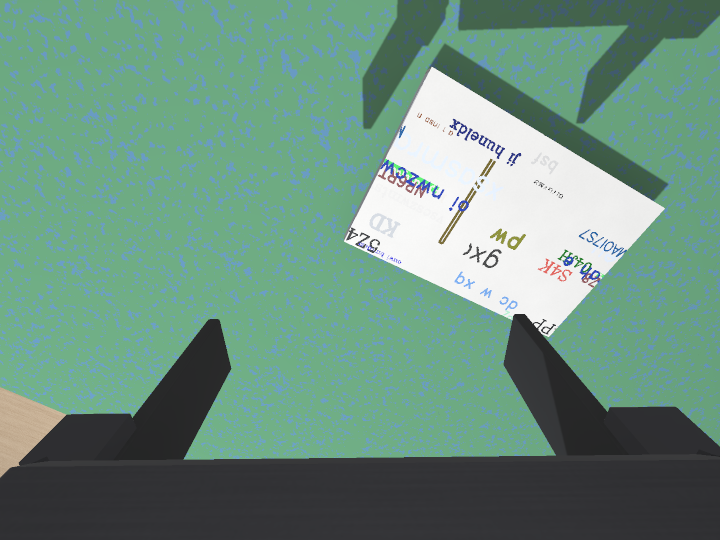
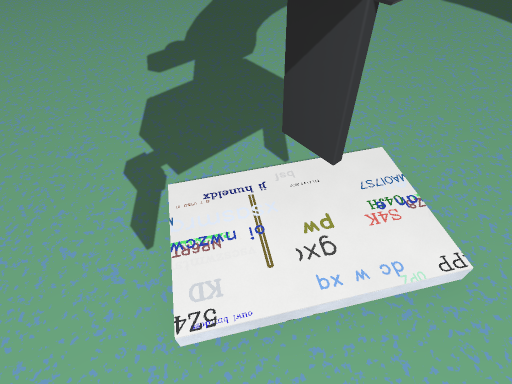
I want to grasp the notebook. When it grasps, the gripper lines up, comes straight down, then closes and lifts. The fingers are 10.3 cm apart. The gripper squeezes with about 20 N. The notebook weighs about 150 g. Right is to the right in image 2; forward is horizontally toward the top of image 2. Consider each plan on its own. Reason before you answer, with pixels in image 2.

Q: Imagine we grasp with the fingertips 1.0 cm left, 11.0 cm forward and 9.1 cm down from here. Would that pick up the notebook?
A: Open fingertips: (146, 216) and (266, 145)
Their height above the table: 0.3 cm
Way in: clear.
The fingers overlap it by 1.0 cm from their tips.
They meet a corner or a slope.
That's too steep for friction to hold.
Answer: No

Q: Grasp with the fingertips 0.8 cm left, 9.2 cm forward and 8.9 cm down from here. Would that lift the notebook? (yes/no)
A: Open fingertips: (141, 239) and (269, 160)
Their height above the table: 0.5 cm
Way in: clear.
The fingers overlap it by 0.8 cm from their tips.
They meet a corner or a slope.
That's too steep for friction to hold.
Answer: no
